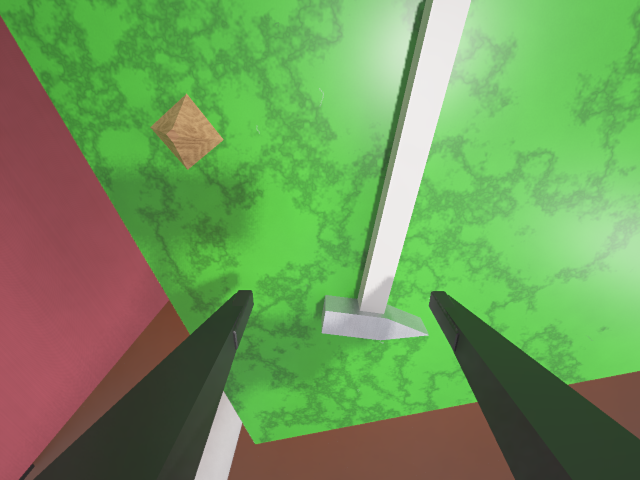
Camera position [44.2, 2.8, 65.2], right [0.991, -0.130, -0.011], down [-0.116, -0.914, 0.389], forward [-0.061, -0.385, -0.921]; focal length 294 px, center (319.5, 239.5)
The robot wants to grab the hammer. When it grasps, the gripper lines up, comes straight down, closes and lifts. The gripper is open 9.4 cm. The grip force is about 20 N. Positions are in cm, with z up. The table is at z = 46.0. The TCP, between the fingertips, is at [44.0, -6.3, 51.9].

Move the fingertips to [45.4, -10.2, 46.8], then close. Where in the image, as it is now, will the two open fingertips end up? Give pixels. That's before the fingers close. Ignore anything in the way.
[297, 301] and [424, 302]

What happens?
It's held firmly, and lifts cleanly.

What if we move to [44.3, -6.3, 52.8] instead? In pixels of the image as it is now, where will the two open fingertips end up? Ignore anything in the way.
[255, 306] and [441, 308]

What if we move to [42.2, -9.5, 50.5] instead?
[242, 331] and [392, 332]

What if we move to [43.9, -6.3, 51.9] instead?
[251, 297] and [427, 299]
